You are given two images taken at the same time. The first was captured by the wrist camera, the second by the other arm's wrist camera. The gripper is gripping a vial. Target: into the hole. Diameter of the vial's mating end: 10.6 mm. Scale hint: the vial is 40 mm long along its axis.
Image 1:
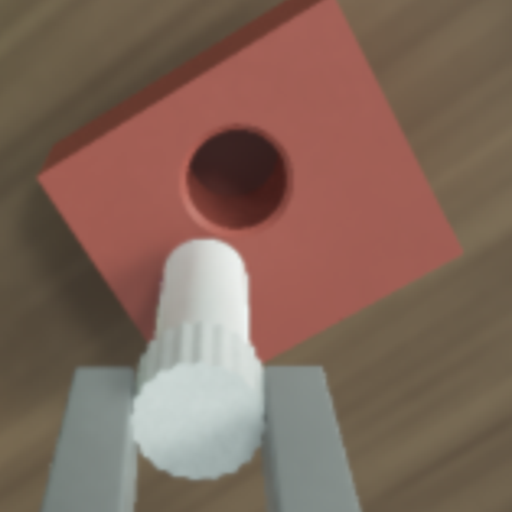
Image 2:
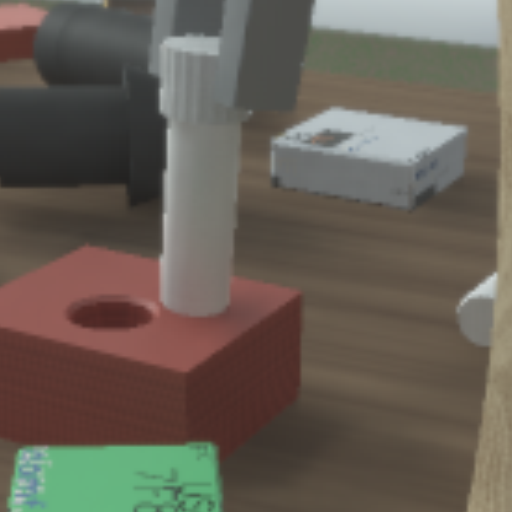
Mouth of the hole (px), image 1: (236, 182)
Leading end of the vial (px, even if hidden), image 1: (204, 275)
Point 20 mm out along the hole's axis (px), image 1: (243, 227)
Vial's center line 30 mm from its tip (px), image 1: (200, 378)
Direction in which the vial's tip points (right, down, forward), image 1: [0.00, -0.51, 0.86]
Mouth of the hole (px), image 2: (112, 311)
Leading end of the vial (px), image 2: (194, 304)
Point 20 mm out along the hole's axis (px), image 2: (108, 185)
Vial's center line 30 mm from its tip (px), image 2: (205, 113)
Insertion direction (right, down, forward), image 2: [-0.04, 0.91, 0.42]
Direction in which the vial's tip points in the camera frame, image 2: [-0.09, 0.91, 0.41]
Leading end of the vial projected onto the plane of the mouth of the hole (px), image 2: (194, 306)
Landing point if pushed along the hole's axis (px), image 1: (204, 274)
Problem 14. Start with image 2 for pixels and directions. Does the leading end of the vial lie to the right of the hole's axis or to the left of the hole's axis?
Right
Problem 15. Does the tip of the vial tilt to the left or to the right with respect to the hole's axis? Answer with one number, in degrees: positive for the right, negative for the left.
-3
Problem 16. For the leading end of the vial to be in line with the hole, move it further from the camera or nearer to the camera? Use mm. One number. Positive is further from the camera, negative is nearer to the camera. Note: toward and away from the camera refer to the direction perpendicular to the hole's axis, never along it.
-1.8
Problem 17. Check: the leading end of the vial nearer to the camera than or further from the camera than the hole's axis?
Further
